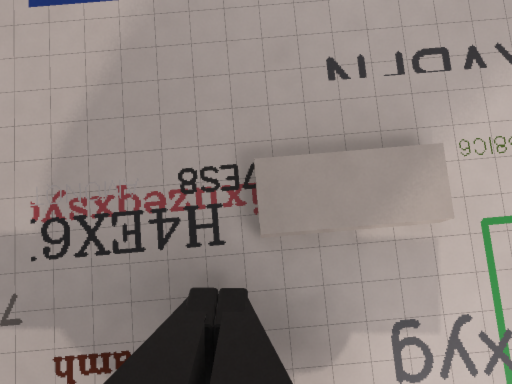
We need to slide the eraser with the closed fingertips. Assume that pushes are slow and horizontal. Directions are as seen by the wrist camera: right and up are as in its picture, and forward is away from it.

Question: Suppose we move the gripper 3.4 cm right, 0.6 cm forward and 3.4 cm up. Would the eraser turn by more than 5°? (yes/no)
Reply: yes

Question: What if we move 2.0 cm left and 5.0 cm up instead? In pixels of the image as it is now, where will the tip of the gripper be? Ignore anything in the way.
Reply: [144, 132]
